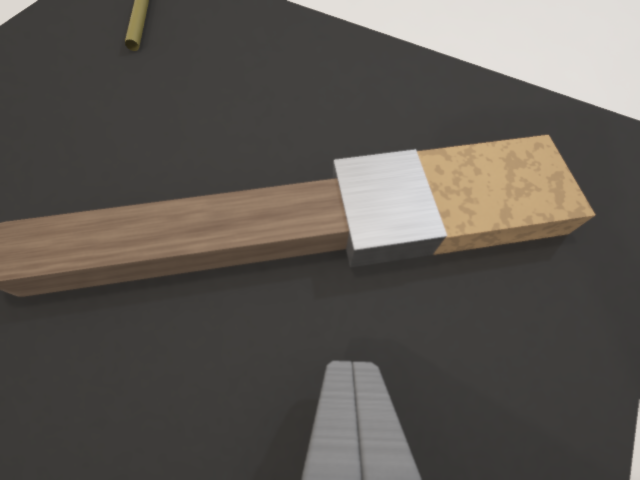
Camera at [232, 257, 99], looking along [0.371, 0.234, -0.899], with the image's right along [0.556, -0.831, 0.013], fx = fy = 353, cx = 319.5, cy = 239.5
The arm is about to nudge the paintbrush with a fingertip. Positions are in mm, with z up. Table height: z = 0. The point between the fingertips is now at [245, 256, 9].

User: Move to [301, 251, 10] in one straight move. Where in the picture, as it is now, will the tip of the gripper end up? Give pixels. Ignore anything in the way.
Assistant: [465, 208]

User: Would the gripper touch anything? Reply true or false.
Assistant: true

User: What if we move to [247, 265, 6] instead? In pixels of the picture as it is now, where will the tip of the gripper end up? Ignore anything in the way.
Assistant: [323, 339]

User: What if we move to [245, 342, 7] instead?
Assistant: [108, 200]
